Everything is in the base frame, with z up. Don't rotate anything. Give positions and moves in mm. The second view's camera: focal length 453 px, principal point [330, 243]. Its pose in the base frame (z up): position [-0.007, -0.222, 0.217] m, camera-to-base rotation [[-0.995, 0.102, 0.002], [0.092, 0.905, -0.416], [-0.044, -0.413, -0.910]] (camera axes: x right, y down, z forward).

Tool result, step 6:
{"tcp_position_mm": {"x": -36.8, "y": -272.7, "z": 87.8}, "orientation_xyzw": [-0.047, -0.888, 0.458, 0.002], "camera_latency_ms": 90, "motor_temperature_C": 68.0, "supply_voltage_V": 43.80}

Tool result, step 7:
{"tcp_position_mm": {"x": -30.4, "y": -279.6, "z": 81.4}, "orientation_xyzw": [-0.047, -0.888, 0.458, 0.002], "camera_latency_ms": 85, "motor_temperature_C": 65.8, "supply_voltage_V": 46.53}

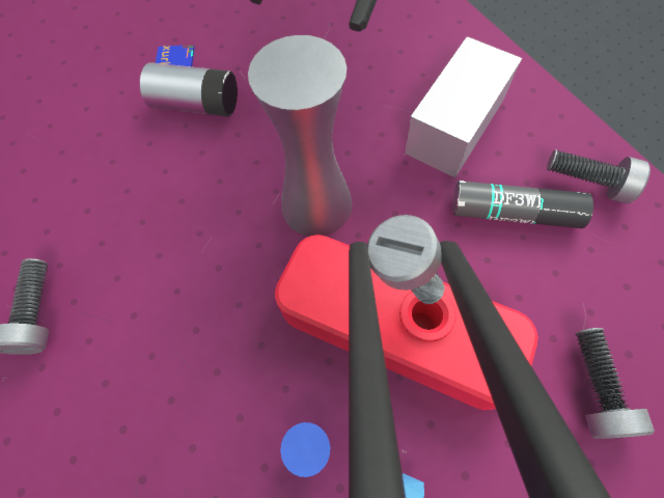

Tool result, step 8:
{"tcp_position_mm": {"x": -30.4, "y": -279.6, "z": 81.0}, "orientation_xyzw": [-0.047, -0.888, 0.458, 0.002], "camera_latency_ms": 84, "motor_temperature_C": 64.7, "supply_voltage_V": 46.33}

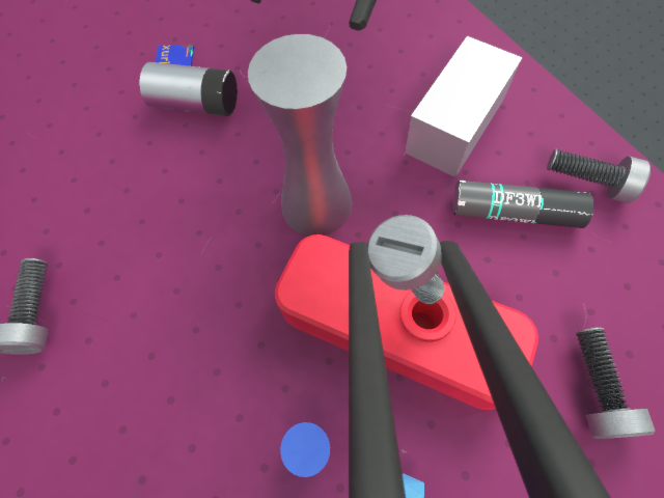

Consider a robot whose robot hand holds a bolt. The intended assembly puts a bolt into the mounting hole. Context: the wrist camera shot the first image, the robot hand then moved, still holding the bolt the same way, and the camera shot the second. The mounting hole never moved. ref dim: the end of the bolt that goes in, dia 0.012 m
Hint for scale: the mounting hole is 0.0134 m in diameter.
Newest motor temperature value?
64.7 C
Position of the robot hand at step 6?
{"x": -36.8, "y": -272.7, "z": 87.8}
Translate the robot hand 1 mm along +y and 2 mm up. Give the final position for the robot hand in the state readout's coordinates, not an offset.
{"x": -30.4, "y": -278.6, "z": 83.0}
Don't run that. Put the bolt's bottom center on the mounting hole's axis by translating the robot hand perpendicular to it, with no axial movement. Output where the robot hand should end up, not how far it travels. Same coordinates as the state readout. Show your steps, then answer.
Now at {"x": -30.4, "y": -279.6, "z": 81.0}
Move by {"x": -1.3, "y": 4.4, "z": 0.0}
x: -30.4 - 1.3 = -31.7
y: -279.6 + 4.4 = -275.2
z: 81.0 + 0.0 = 81.0
Final answer: {"x": -31.7, "y": -275.2, "z": 81.0}
